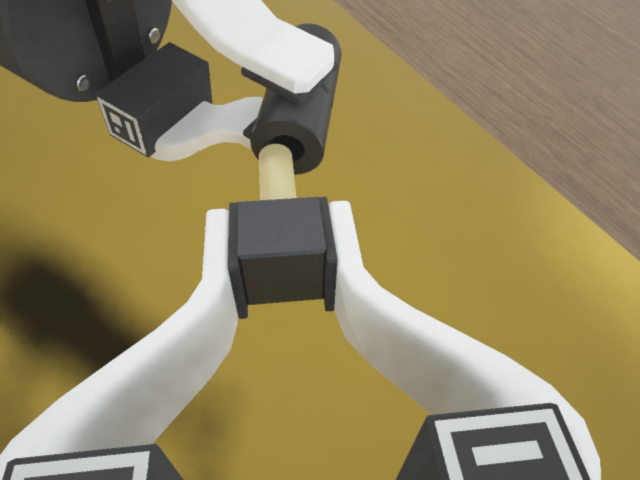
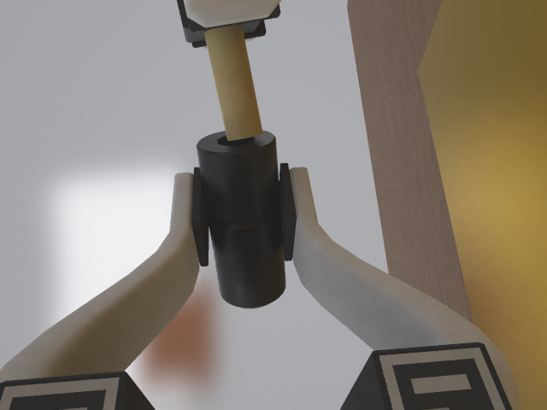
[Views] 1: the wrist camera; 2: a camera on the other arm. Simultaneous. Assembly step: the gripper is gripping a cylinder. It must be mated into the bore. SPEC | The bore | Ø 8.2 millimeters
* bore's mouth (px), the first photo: (286, 149)
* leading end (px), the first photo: (275, 157)
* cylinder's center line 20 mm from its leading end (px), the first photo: (279, 218)
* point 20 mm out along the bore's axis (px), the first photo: (270, 214)
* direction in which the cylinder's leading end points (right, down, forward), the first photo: [-0.11, -0.75, 0.65]
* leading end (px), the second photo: (245, 137)
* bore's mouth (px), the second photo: (236, 139)
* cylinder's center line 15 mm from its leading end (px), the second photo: (230, 64)
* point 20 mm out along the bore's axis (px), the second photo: (224, 42)
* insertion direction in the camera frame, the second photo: [0.07, 0.89, 0.44]
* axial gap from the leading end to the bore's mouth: 1.1 mm
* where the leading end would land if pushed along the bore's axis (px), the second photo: (245, 141)
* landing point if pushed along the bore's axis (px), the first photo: (276, 154)
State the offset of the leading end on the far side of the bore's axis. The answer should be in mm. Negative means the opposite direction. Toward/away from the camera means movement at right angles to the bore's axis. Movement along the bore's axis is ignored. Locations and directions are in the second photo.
-2.5
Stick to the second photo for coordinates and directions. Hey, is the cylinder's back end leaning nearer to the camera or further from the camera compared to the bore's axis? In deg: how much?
13.0 deg further
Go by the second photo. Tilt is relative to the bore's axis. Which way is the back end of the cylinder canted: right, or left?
It's canted left.
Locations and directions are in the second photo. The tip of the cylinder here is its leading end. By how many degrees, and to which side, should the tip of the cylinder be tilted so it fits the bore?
5.6° to the left
